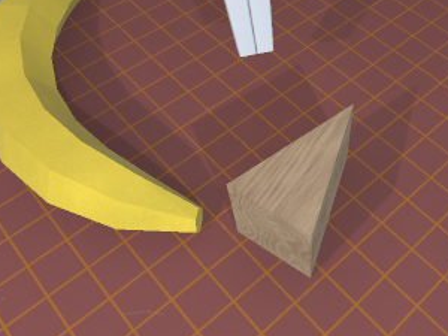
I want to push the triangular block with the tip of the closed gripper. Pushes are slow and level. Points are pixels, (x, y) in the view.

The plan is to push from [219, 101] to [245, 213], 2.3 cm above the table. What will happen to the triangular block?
It slides, and turns counterclockwise by about 30° (seen from above).

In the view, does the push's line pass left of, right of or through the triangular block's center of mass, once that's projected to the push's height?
Left of it

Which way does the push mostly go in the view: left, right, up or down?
down
